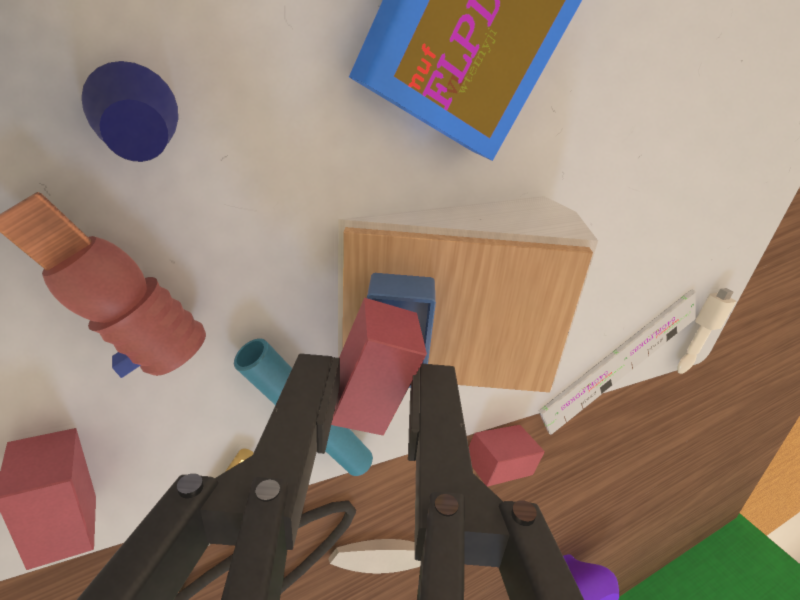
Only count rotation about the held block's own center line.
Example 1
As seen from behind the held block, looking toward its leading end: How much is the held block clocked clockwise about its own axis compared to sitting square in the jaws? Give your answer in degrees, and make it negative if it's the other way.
18.2
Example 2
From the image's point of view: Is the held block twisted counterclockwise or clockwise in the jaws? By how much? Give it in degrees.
clockwise, 18.2°
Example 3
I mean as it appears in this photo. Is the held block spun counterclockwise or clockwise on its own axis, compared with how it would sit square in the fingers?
clockwise
